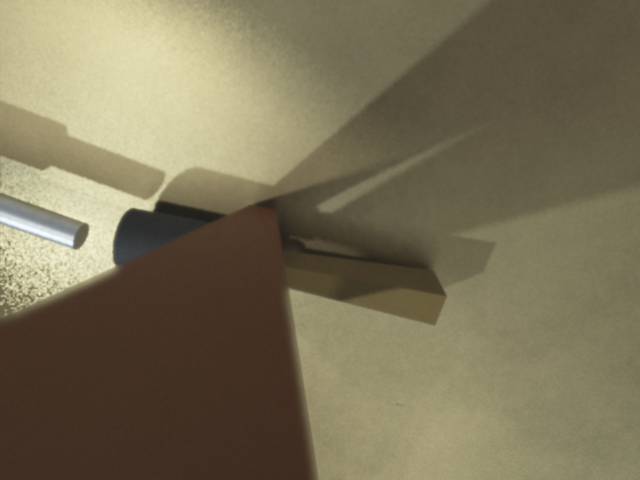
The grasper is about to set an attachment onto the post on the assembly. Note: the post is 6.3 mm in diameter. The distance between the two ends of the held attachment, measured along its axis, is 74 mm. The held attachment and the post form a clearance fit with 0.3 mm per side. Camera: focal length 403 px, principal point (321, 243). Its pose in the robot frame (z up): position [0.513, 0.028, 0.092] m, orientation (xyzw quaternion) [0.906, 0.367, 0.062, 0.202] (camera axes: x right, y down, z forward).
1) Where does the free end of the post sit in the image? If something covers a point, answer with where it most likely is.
(81, 236)
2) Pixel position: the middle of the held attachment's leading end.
(126, 238)
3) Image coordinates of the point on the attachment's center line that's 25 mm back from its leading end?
(235, 259)
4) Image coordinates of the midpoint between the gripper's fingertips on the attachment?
(256, 247)
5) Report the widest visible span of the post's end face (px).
29
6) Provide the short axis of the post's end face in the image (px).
12
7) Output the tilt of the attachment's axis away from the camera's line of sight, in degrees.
70
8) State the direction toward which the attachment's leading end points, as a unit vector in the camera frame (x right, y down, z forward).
[-0.98, -0.19, -0.09]
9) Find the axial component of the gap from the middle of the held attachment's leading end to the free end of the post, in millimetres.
8
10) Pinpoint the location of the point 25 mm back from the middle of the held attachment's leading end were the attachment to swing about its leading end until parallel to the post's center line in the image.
(231, 275)
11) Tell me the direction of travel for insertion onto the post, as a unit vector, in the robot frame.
[-0.93, -0.38, 0.00]
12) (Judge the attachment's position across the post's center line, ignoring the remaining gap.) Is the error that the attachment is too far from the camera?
Yes
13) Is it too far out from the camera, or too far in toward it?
Too far out from the camera, 2 mm.
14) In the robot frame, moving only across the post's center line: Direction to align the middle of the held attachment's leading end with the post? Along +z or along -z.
+z
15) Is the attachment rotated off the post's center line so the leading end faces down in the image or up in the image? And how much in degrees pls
9° down
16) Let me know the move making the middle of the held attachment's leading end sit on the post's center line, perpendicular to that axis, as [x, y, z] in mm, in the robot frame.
[0.5, -1.3, 3.1]
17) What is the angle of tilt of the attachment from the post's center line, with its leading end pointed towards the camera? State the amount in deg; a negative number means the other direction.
-3
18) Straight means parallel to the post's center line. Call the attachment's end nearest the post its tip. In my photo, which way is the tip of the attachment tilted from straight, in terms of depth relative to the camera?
Away from the camera
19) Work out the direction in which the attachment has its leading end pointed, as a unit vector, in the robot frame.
[-0.85, -0.52, 0.04]
